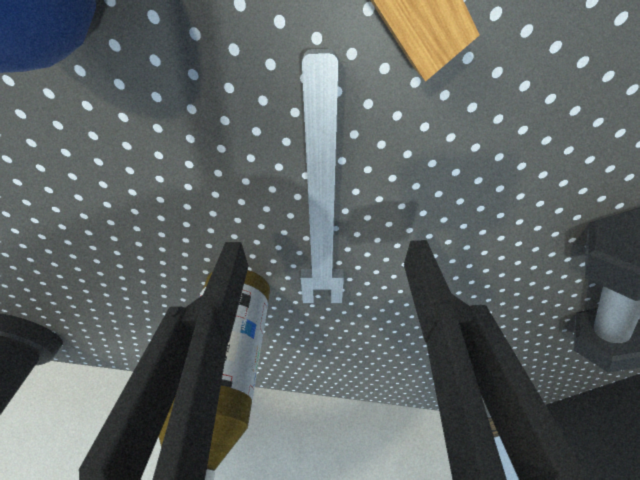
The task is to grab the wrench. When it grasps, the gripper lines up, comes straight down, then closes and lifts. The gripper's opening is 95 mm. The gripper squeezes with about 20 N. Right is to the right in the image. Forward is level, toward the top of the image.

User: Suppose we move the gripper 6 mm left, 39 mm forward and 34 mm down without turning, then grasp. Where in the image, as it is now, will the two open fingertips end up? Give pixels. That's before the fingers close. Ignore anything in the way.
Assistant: (234, 165) and (398, 163)

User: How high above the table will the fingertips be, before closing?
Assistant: 6 mm

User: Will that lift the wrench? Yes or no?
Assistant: Yes

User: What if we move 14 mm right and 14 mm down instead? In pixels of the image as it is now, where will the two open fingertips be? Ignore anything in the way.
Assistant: (271, 238) and (423, 236)
